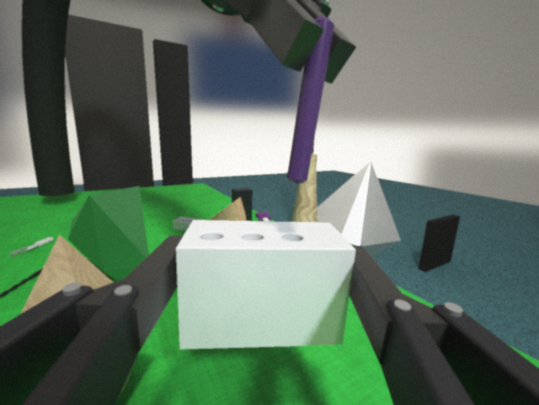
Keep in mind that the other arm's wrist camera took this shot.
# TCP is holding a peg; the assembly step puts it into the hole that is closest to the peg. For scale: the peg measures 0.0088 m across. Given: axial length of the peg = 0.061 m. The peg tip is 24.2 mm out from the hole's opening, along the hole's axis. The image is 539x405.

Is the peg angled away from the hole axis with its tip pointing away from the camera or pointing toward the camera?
Toward
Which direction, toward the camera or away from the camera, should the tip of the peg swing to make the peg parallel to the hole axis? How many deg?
Away, 3°
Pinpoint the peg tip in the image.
(296, 182)
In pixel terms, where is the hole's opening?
(292, 236)
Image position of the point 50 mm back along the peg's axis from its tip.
(317, 52)
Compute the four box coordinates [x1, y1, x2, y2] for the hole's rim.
[280, 232, 303, 241]
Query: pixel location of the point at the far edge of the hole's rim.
(292, 232)
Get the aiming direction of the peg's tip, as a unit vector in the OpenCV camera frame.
[-0.14, 0.97, 0.20]
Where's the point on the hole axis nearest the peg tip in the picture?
(296, 182)
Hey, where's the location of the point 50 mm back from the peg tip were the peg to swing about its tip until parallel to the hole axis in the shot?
(306, 48)
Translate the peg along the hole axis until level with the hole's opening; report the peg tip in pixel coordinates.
(292, 236)
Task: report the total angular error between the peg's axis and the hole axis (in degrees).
6°
